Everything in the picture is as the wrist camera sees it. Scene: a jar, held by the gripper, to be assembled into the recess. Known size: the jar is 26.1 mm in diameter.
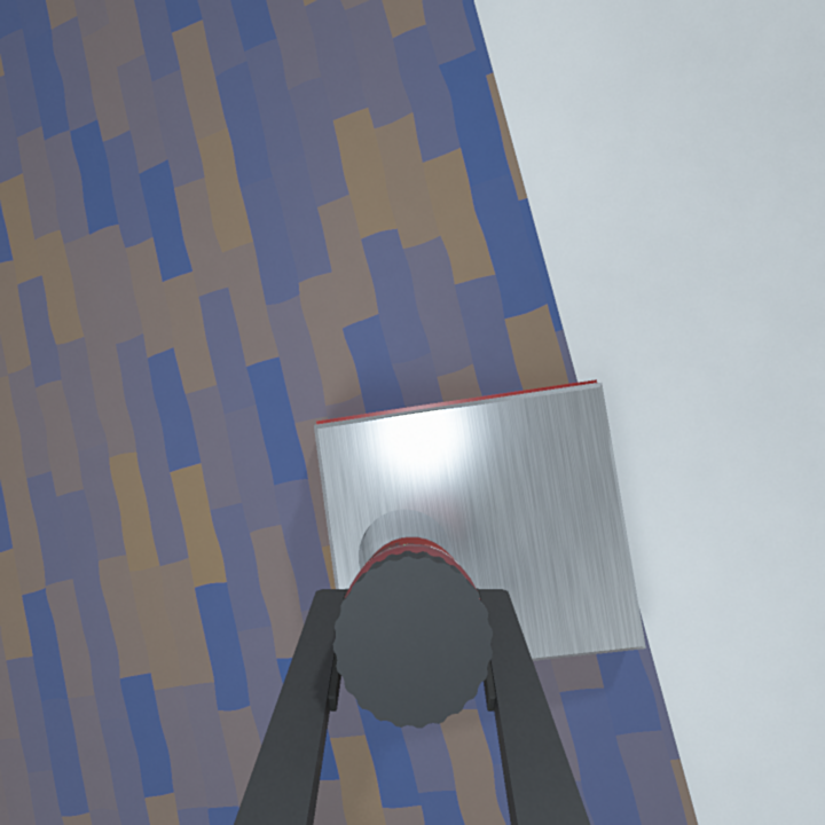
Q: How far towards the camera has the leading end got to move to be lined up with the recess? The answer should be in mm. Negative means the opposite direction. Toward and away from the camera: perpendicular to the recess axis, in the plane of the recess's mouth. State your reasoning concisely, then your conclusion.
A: Leading end at x=411, y=587, recess at x=405, y=557
Gap along the axis ≈ 17.2 mm
Pushed straight in, it lands at x=415, y=568
Its miss has a component of 8.1 px away from the camera
Scale that way ≈ 3.41 px/mm
Offset = 8.1 / 3.41 = 2.4 mm
Final answer: 2.4
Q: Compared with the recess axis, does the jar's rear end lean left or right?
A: right
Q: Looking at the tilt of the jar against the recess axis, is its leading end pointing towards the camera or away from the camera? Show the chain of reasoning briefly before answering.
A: If it were straight, the jar would be seen about 18° from end-on
It's seen about 8° from end-on
Its rear end leans 18 - 8 = 10° towards the camera, so its leading end points away from the camera
Final answer: away
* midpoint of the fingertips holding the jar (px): x=412, y=594
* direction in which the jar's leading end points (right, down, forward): [-0.01, 0.20, 0.98]
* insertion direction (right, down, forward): [0.08, 0.04, 1.00]
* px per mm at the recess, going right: 3.4
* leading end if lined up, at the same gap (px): x=399, y=574
